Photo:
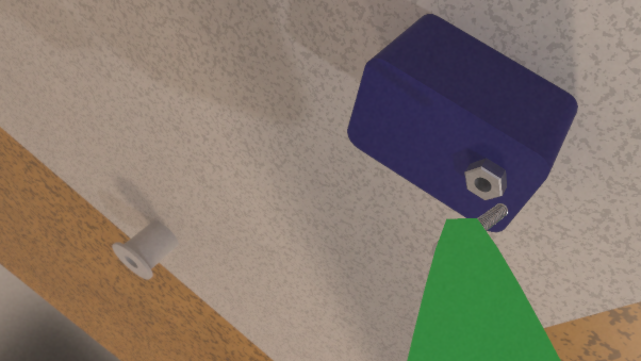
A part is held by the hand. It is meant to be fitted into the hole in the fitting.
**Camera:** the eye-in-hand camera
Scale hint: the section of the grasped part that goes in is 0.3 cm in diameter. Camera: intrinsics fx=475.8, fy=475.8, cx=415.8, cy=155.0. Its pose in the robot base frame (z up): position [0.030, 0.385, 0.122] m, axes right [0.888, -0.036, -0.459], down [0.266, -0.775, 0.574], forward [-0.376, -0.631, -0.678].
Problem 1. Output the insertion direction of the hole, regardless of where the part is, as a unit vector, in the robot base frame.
[0.00, 0.00, -1.00]
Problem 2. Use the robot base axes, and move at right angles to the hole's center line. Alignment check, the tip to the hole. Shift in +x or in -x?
-x
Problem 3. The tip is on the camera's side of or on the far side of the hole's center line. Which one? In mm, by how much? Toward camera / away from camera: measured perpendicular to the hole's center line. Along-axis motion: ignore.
camera's side, 11.0 mm
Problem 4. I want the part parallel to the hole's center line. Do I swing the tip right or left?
left
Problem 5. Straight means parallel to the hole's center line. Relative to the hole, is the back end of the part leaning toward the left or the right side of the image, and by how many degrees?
Toward the left side, 14 degrees
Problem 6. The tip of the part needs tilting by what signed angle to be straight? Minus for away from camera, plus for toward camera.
+17°
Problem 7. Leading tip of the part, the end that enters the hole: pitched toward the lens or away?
Away
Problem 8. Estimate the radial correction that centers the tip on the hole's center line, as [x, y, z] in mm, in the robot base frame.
[-9.2, -8.7, 0.0]
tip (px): (501, 209)
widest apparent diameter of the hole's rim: 19 px
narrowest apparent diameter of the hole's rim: 13 px
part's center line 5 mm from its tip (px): (490, 218)
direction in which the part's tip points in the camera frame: [0.57, -0.24, 0.79]
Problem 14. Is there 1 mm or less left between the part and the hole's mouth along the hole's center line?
no
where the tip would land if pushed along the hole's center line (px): (523, 168)
